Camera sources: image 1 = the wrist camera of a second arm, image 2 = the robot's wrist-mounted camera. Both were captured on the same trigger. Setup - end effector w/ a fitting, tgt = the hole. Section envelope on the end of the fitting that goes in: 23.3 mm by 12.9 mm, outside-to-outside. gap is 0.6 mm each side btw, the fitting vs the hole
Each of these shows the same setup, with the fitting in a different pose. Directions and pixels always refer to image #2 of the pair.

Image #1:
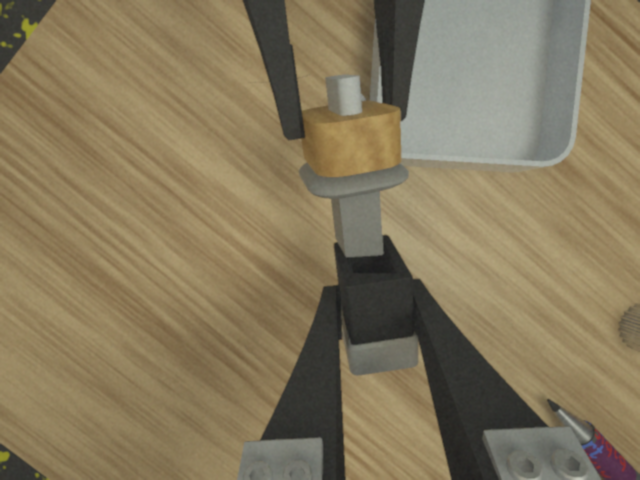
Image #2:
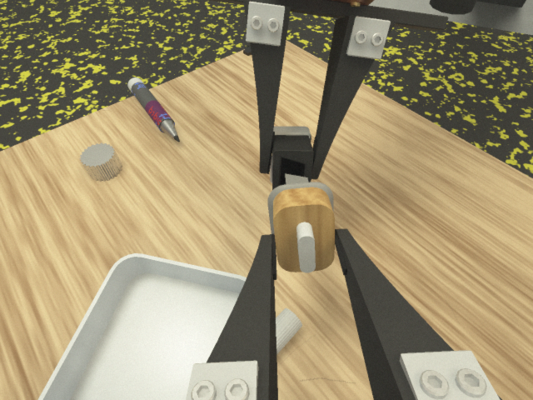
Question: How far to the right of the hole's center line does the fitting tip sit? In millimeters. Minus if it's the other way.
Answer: 1.9
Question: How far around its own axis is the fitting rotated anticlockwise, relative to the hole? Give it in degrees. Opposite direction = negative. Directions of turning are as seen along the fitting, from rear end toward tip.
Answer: 7
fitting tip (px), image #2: [297, 189]

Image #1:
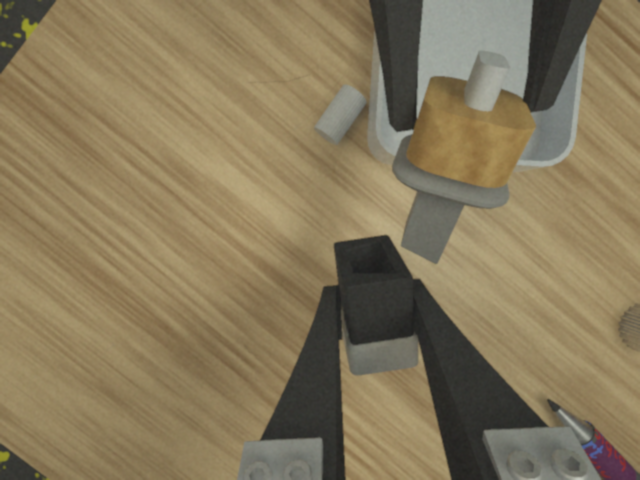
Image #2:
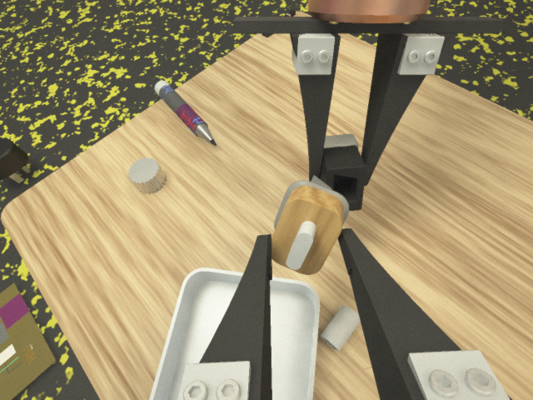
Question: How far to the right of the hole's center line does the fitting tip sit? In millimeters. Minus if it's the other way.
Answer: -16.8
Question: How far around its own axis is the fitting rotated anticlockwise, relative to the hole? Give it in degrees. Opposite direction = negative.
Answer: -22
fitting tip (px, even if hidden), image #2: [317, 194]

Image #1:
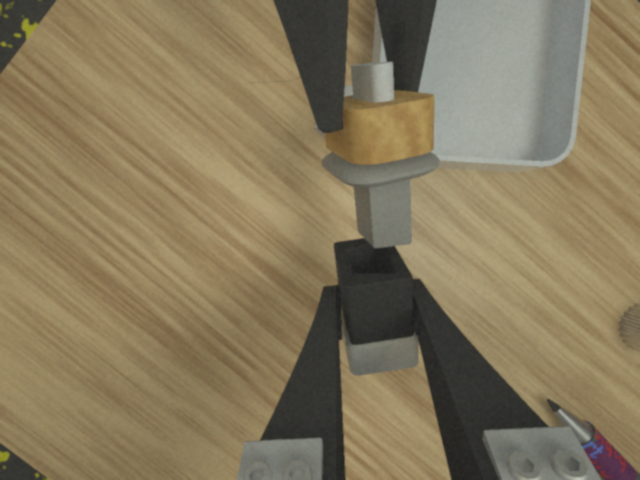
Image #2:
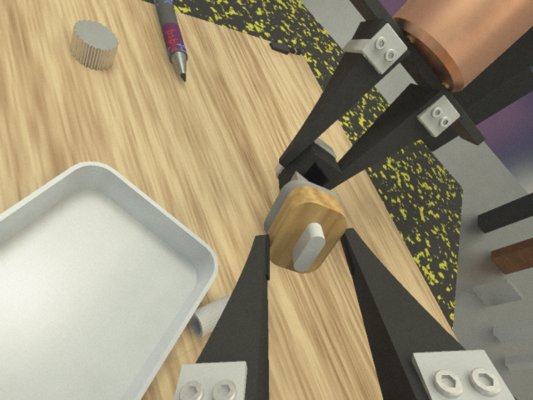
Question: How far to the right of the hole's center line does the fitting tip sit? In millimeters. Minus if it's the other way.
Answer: -9.1
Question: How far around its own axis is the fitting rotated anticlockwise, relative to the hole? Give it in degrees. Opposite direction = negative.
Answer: 12
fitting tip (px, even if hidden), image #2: [296, 190]

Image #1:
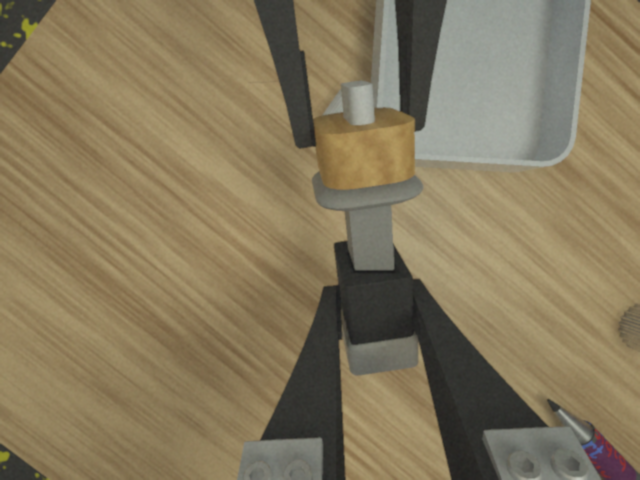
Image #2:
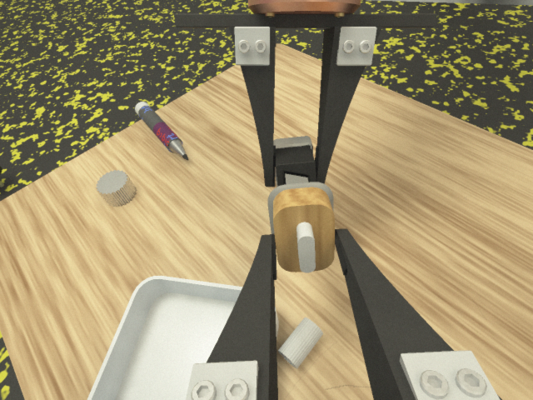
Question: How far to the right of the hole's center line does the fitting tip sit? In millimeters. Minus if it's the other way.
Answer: 0.0
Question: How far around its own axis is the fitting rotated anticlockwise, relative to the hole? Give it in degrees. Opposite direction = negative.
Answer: 0
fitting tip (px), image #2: [297, 189]

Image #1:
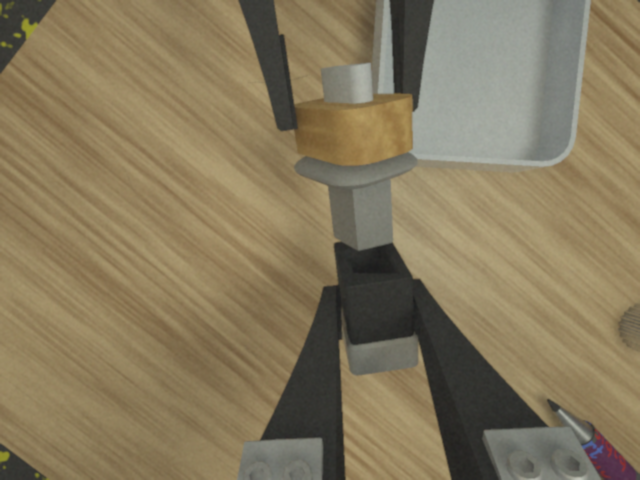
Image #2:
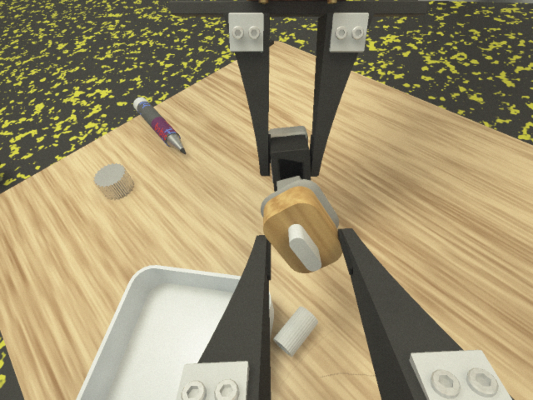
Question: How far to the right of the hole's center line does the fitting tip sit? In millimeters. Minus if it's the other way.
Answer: 1.6
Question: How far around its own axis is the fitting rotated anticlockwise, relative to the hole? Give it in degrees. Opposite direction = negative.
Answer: 27
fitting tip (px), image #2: [296, 189]

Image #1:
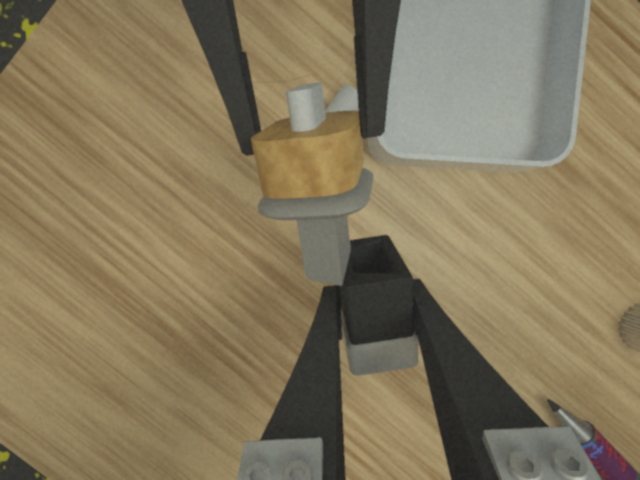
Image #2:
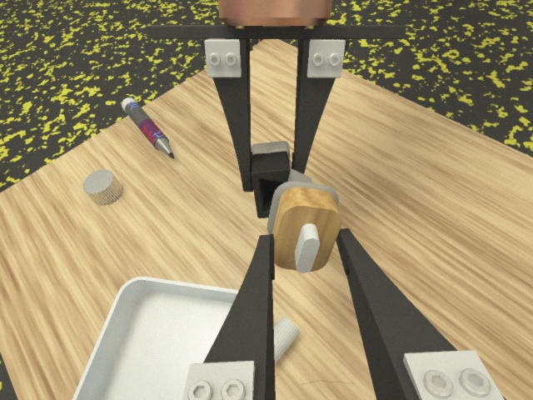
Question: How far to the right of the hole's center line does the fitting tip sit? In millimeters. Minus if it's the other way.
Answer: 15.3
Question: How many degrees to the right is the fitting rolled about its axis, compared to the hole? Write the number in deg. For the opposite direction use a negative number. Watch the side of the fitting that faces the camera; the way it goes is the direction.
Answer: 15
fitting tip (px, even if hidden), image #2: [297, 186]
